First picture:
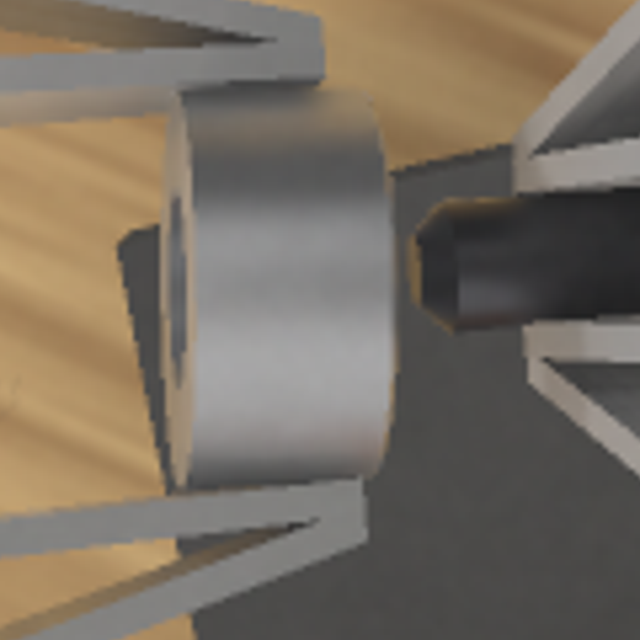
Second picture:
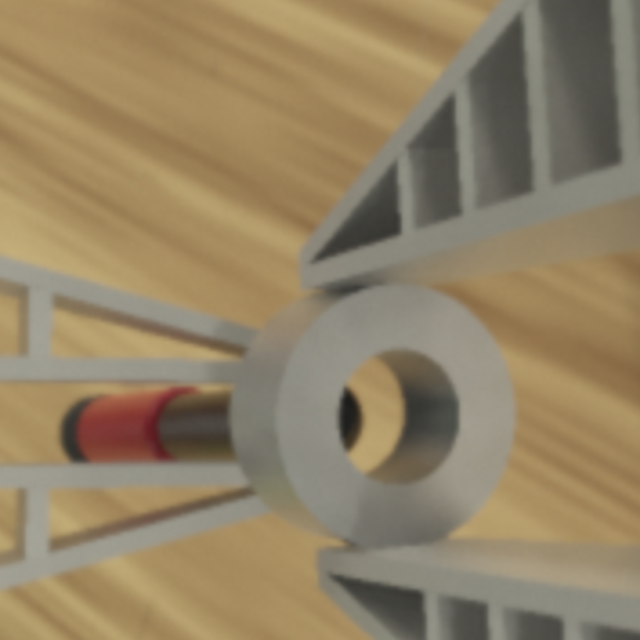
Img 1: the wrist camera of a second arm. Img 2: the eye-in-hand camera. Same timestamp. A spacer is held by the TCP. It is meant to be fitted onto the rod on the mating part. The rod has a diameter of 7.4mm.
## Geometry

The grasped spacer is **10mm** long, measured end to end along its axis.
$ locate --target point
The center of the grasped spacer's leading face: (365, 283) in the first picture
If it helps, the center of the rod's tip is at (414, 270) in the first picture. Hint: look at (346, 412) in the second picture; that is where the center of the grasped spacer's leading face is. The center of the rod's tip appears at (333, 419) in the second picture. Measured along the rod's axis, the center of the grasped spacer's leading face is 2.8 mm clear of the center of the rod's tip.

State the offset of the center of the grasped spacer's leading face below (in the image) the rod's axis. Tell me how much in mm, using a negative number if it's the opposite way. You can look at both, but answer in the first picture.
+0.5
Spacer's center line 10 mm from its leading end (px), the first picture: (181, 288)
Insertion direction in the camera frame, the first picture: [0.95, -0.07, 0.31]
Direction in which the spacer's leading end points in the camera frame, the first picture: [0.95, -0.01, 0.30]
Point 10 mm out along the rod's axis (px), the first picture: (232, 286)
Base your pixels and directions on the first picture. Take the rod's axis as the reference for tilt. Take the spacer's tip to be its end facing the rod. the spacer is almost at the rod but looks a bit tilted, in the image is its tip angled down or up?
its tip is angled down.
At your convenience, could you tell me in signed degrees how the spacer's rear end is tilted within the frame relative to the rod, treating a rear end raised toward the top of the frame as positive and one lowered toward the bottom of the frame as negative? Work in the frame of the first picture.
+4°
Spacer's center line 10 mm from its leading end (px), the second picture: (398, 416)
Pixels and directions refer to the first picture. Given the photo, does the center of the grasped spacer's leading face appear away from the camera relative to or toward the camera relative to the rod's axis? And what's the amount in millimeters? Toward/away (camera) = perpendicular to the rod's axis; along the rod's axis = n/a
0.0 mm
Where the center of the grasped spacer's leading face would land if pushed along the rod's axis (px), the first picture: (415, 279)
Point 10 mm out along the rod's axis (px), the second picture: (383, 416)
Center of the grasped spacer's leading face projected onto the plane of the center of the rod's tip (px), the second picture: (333, 413)
